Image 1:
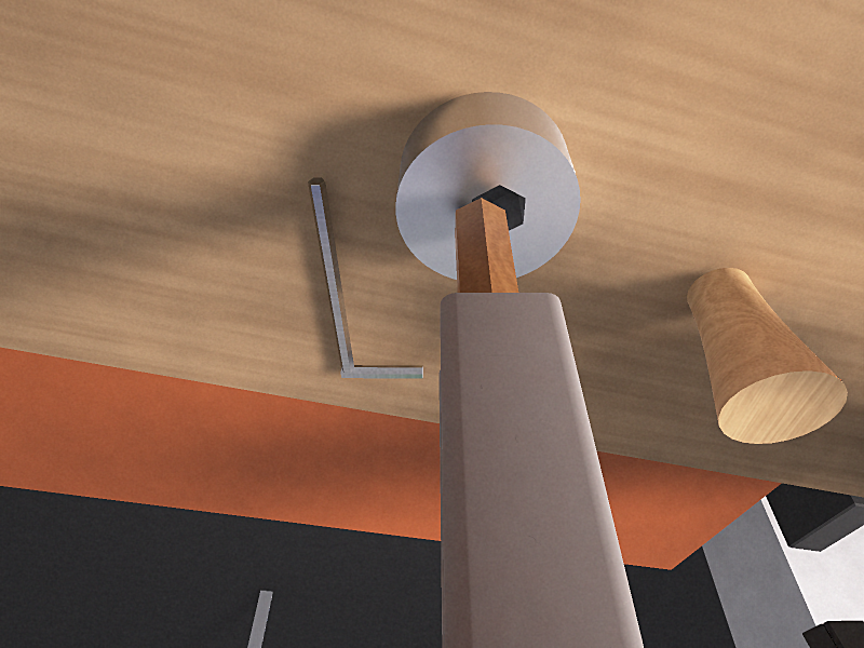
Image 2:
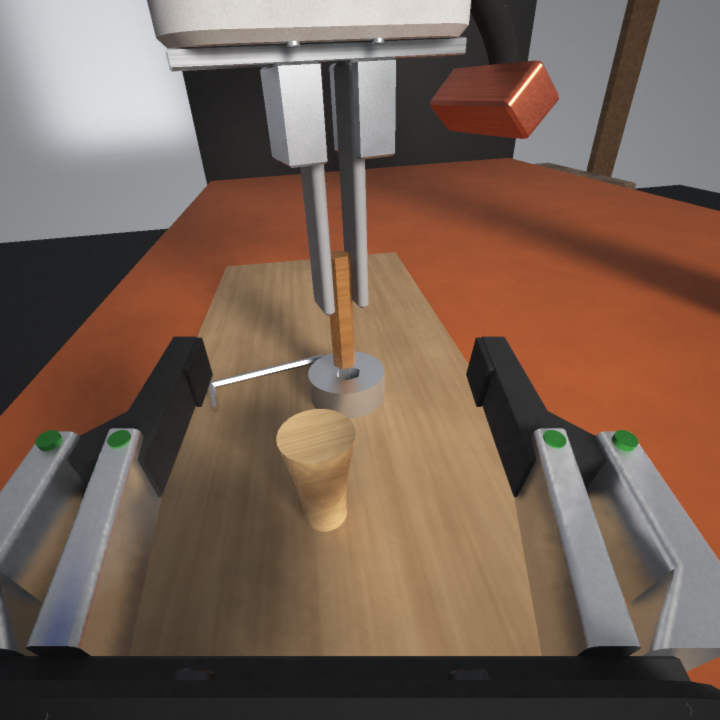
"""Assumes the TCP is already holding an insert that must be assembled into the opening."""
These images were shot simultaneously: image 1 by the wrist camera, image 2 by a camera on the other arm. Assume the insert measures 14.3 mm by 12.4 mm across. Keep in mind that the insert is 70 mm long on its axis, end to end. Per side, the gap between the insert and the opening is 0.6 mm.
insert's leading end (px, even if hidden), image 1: (479, 220)
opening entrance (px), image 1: (498, 211)
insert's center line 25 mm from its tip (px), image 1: (486, 284)
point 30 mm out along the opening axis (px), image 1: (507, 286)
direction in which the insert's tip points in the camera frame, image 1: [0.00, -0.70, 0.71]
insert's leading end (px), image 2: (344, 363)
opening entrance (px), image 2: (348, 373)
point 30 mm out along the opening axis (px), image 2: (345, 330)
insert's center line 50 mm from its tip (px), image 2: (339, 289)
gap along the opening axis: 3.9 mm
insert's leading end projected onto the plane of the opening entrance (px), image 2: (345, 369)
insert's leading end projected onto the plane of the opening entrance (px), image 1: (478, 212)
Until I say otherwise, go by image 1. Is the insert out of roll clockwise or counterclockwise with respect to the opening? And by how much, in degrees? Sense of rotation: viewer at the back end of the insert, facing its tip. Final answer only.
clockwise, 2°
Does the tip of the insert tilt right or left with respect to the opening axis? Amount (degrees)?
left, 1°
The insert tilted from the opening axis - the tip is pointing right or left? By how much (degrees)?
left, 1°
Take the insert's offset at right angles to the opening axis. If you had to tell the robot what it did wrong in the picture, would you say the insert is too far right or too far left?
I'd say it's too far left.
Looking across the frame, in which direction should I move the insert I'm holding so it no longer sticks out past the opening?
To the right.
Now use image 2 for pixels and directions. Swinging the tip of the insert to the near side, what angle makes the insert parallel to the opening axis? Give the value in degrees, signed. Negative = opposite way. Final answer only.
1
